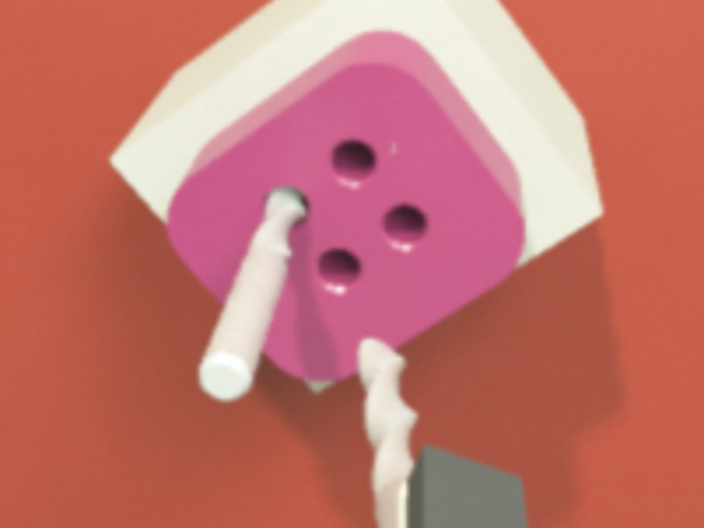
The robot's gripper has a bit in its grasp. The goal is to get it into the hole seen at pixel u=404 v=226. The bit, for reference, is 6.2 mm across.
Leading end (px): [380, 353]
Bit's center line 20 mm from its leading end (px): [391, 422]
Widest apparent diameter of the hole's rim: 43 px
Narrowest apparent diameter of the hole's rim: 39 px
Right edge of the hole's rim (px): [426, 229]
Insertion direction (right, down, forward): [0.04, -0.41, 0.91]
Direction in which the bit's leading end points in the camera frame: [-0.11, -0.31, 0.94]
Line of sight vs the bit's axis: 25°
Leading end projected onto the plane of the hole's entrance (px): [395, 252]
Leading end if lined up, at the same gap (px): [390, 324]
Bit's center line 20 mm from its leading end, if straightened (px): [367, 437]
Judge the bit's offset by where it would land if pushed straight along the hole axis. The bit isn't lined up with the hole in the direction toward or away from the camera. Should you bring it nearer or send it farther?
Nearer
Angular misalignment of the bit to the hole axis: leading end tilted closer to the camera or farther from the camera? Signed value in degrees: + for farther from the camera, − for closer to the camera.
7
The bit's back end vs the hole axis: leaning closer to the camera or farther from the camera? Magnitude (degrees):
7° closer
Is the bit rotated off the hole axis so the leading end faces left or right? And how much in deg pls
8° left
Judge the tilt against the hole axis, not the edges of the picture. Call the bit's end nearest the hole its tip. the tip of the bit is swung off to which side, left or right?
left
